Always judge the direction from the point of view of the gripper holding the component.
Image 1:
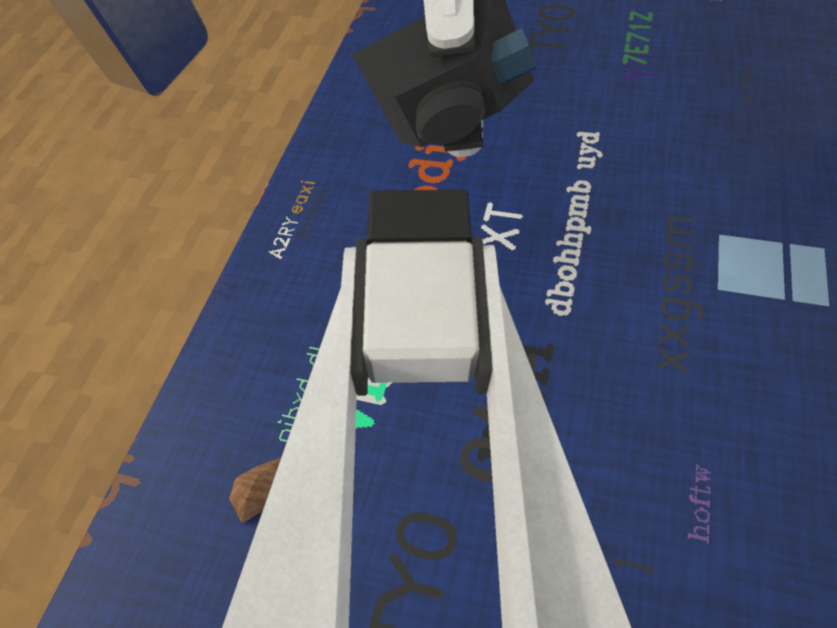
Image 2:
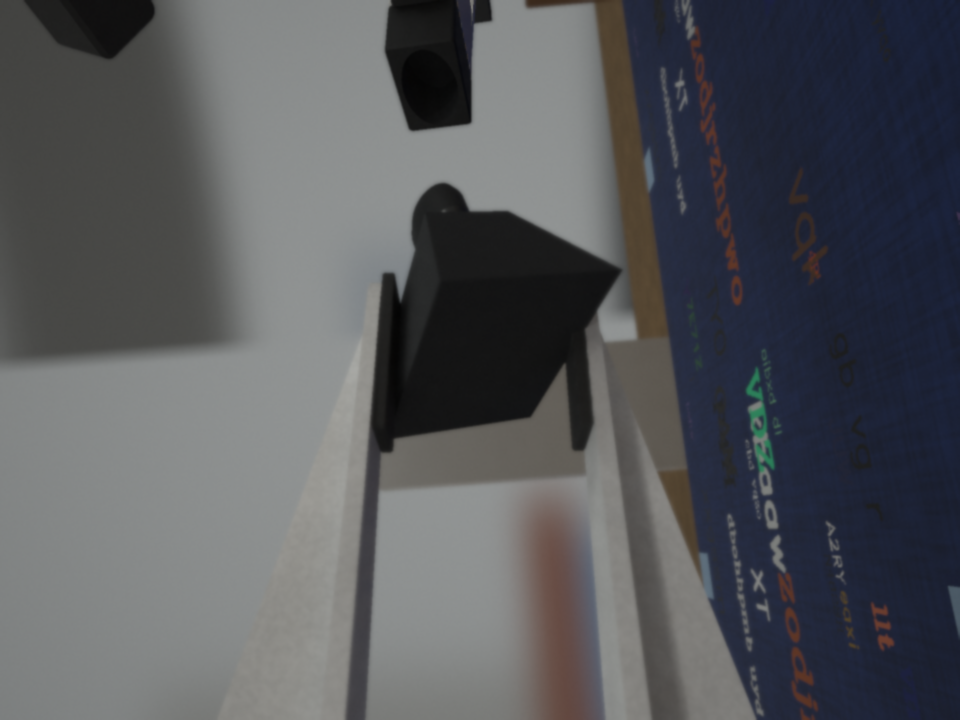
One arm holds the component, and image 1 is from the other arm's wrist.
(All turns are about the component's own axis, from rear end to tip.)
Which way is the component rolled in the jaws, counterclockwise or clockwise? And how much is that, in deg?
16.8° clockwise
